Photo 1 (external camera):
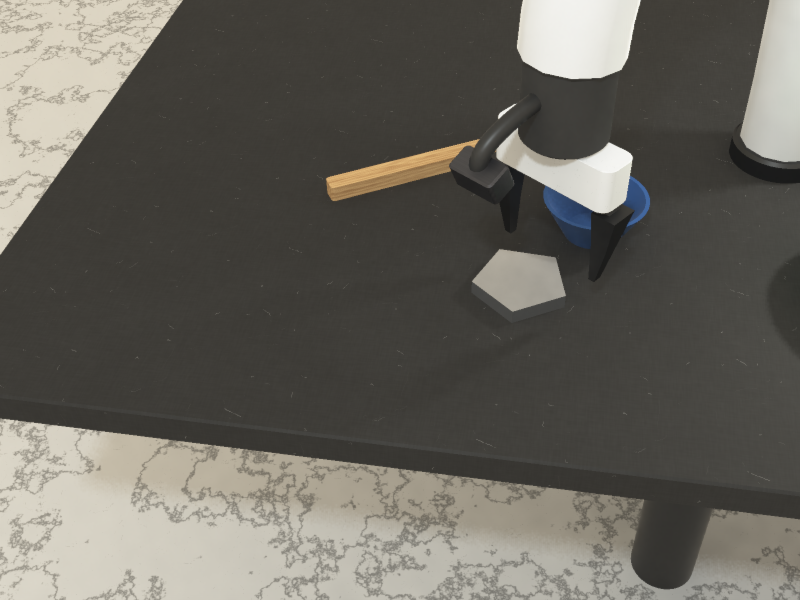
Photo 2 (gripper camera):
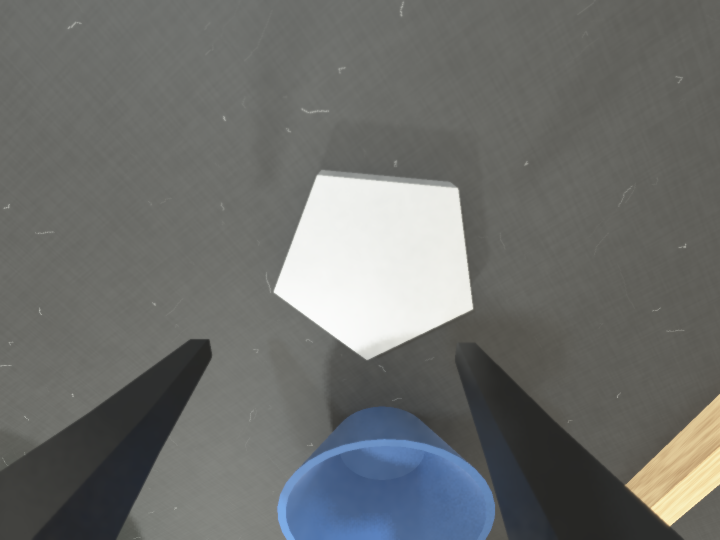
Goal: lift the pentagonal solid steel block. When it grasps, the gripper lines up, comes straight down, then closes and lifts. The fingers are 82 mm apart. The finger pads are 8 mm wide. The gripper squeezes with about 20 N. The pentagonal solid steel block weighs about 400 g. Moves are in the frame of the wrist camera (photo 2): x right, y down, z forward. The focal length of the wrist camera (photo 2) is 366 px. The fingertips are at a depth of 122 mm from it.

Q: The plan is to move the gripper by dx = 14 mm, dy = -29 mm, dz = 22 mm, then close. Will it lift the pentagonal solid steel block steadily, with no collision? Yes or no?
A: Yes

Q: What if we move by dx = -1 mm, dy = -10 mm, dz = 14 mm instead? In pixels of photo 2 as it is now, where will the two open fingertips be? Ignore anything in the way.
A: [224, 311] and [444, 314]

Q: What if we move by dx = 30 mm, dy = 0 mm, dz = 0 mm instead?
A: [298, 347] and [544, 350]

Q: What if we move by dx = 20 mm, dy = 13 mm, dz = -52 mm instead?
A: [206, 469] and [631, 476]

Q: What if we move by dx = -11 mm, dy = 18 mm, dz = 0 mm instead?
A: [177, 400] and [421, 403]

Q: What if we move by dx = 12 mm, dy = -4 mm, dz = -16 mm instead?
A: [231, 345] and [513, 348]

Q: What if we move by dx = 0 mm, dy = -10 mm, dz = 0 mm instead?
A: [210, 316] and [455, 319]

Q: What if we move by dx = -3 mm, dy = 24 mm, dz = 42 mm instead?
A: [241, 380] and [423, 383]

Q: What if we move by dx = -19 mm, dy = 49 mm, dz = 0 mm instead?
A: [154, 493] and [398, 497]
